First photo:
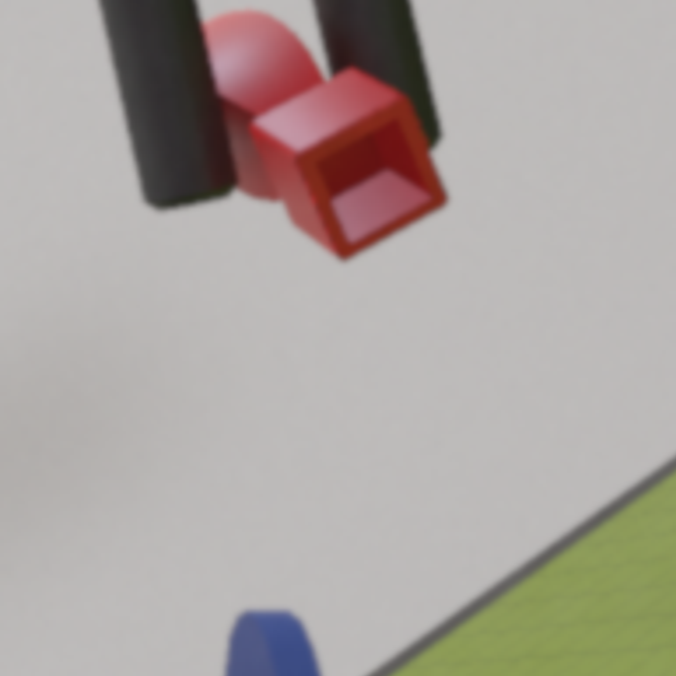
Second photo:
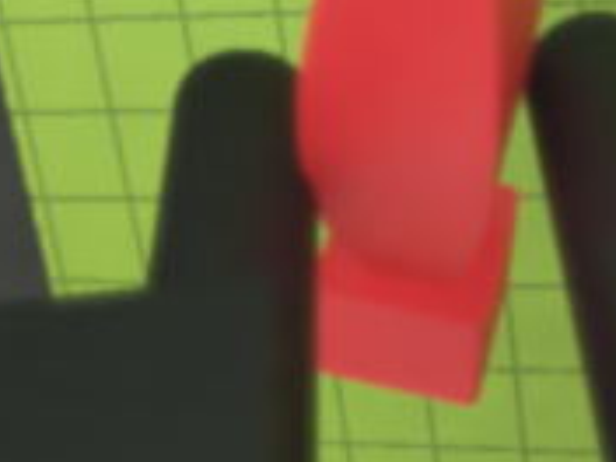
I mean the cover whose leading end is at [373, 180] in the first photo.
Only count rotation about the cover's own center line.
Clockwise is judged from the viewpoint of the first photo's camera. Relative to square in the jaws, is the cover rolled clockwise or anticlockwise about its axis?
anticlockwise
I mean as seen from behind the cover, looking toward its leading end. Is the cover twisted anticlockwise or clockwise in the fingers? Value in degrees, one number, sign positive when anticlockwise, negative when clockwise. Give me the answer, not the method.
-18.5
